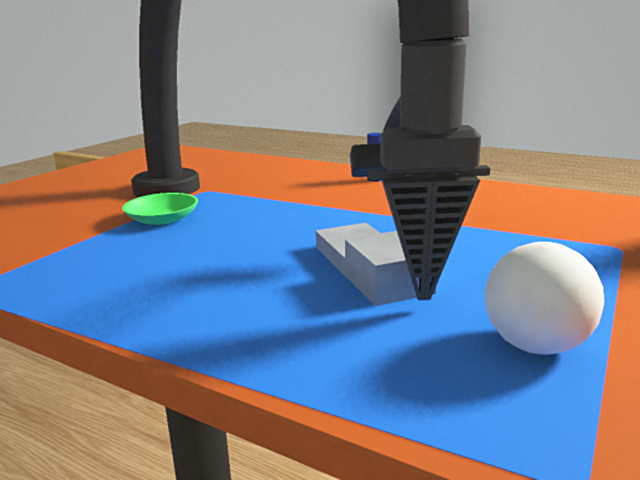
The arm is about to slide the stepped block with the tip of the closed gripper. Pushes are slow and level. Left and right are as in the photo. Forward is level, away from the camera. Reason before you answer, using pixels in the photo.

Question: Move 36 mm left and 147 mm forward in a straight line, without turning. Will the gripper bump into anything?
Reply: Path of the gripper's tip: [423, 299] to [363, 234]
Height above the table: 9 mm to 9 mm
After 12 mm, a finger hits the stepped block at [401, 261].
Answer: Yes
